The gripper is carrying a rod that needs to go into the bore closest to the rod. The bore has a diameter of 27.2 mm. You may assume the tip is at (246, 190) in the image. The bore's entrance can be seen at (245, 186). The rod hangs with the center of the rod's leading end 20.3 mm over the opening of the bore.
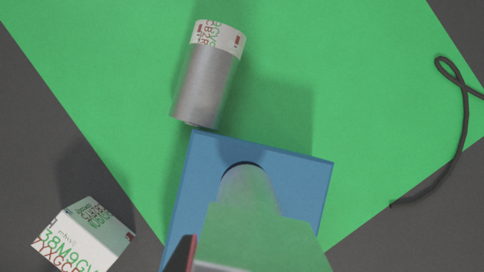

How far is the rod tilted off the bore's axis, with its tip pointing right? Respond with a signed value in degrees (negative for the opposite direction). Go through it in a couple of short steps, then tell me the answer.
Tip at (246, 190)
50 mm back along its center line: (247, 236)
If it were straight, that would be at (258, 218)
The difference has a component of 10.5 px left
At about 2.97 px/mm, that's 10.5 / 2.97 = 3.5 mm
Its rear end leans asin(3.5 / 50) = 4° that way, so its tip points right
Final answer: 4

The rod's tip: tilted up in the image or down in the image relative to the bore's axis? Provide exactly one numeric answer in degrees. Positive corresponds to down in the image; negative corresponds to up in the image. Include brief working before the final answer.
Tip at (246, 190)
50 mm back along its center line: (247, 236)
If it were straight, that would be at (258, 218)
The difference has a component of 18.3 px down in the image
At about 2.97 px/mm, that's 18.3 / 2.97 = 6.2 mm
Its rear end leans asin(6.2 / 50) = 7° that way, so its tip points up in the image
Final answer: -7

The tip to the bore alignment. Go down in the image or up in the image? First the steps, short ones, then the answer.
Tip at (246, 190), bore at (245, 186)
Gap along the axis ≈ 20.3 mm
Pushed straight in, it lands at (243, 183)
Its miss has a component of 2.0 px up in the image
Scale that way ≈ 1.84 px/mm
Offset = 2.0 / 1.84 = 1.1 mm
Final answer: down
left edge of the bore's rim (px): (219, 186)
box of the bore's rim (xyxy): [220, 161, 269, 210]
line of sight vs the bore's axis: 11°
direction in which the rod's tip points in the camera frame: [0.01, -0.13, 0.99]
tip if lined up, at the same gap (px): (248, 193)
